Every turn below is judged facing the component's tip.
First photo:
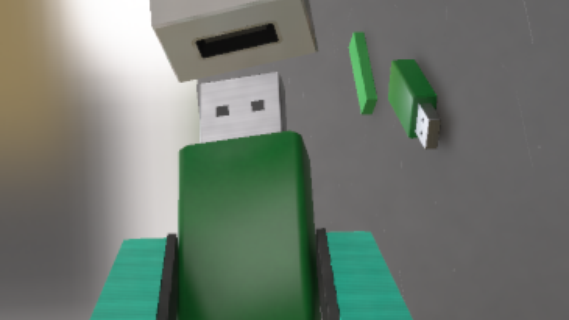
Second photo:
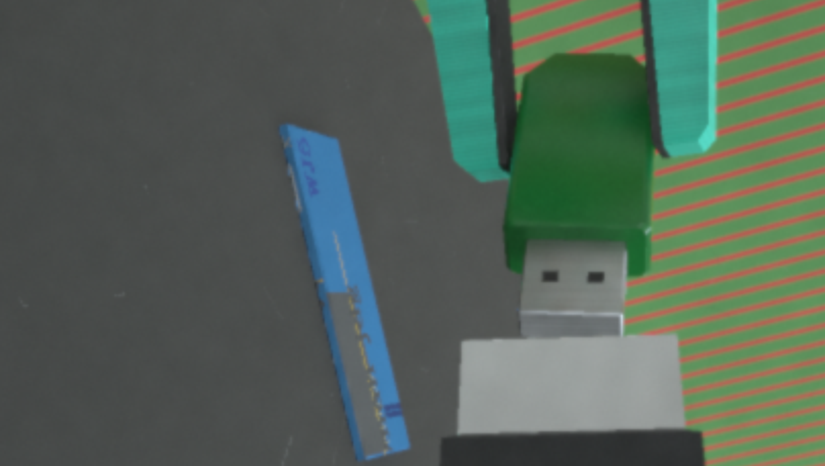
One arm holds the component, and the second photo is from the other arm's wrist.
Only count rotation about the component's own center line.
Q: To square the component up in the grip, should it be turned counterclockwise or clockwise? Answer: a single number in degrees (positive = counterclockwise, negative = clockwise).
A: 11

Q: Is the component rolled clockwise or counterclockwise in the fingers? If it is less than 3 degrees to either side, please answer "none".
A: Clockwise
